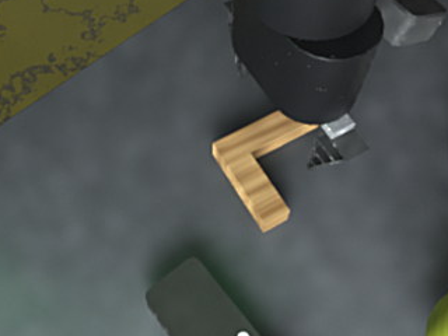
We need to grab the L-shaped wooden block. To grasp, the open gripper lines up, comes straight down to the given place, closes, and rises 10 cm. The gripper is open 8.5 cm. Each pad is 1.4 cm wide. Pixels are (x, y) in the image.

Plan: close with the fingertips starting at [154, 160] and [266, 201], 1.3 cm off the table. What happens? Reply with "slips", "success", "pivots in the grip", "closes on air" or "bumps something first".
bumps something first
